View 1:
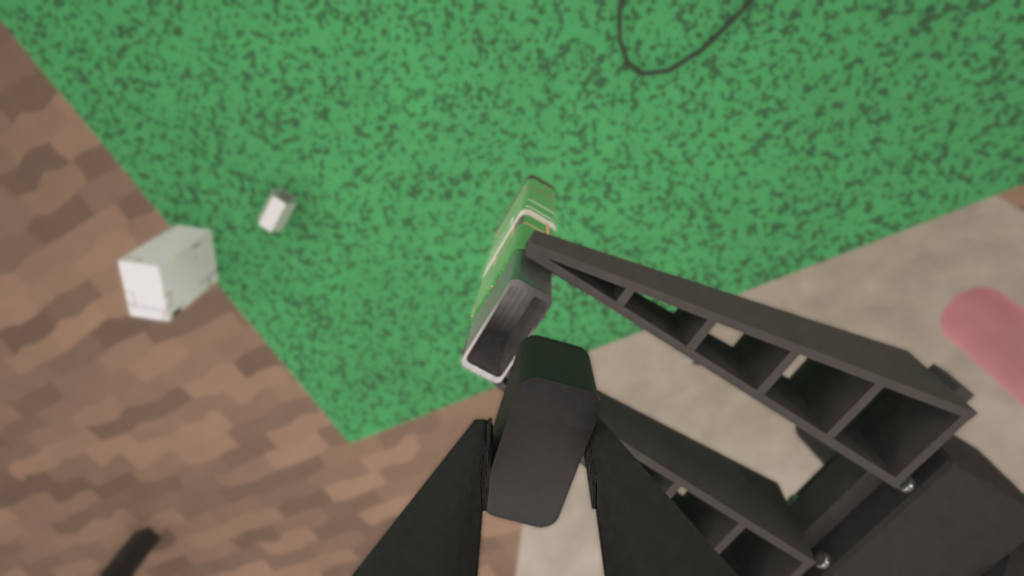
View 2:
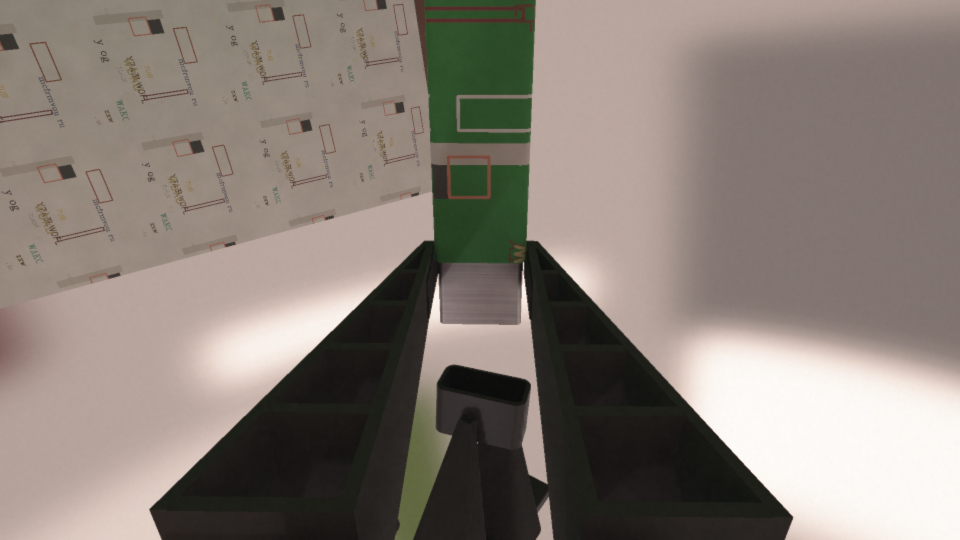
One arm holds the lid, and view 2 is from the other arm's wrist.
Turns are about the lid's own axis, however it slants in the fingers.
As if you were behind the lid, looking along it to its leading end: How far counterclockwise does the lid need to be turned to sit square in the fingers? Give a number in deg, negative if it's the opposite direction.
18

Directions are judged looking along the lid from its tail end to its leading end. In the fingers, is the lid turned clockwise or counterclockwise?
clockwise

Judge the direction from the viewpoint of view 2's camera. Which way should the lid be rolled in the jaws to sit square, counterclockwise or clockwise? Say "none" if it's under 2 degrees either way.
clockwise

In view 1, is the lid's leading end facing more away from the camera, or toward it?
away

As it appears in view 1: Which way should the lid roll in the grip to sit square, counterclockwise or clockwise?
counterclockwise
